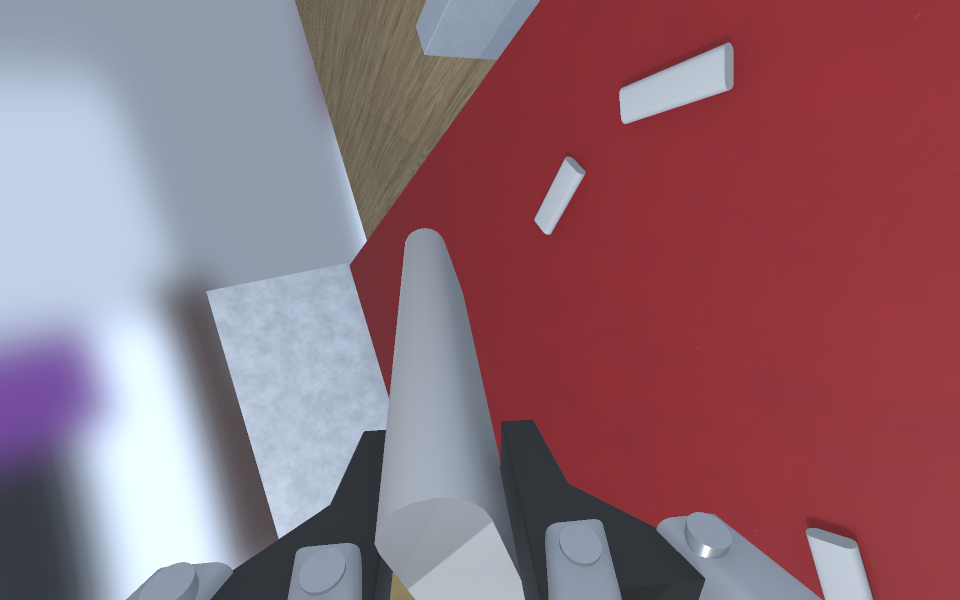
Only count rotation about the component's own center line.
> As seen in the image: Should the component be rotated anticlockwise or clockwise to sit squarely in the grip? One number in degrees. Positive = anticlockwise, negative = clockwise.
-17
